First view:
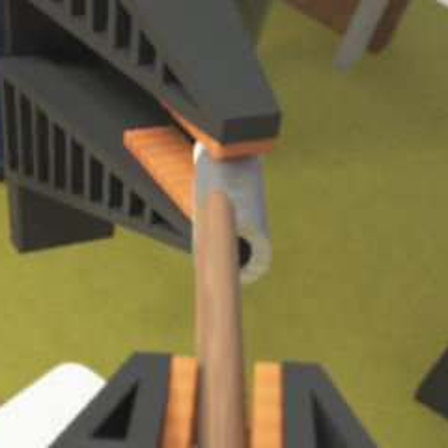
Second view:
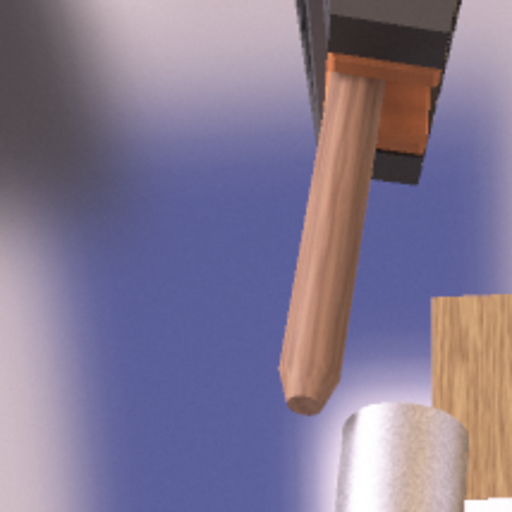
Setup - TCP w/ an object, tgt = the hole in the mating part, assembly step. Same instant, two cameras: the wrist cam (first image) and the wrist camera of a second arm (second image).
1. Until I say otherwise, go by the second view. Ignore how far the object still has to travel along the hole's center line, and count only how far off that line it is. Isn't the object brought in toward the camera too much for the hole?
Yes
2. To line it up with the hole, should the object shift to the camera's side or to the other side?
the other side
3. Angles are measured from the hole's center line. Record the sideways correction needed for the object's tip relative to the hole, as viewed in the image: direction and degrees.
Right, 3°
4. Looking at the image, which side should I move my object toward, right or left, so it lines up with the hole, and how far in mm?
Right, 6.9 mm
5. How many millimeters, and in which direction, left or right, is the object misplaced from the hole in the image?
6.9 mm, left
